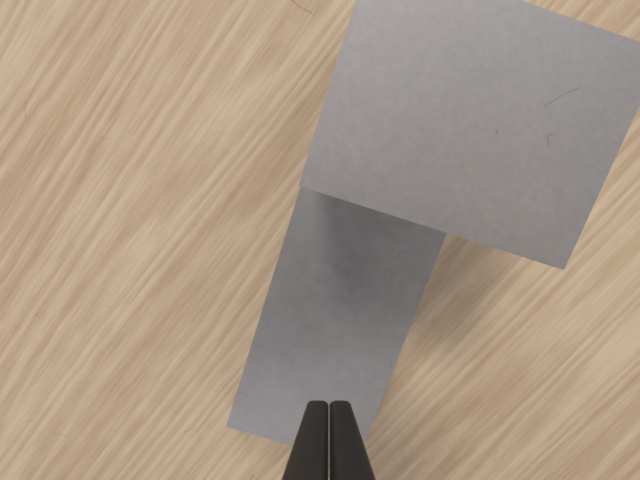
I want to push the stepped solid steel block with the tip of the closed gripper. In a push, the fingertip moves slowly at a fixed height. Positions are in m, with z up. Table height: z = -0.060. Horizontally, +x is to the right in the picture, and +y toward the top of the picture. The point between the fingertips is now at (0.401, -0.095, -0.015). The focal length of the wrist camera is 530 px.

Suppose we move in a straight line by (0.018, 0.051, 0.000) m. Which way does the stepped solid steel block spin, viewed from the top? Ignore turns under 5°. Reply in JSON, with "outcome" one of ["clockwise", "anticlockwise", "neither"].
{"outcome": "neither"}
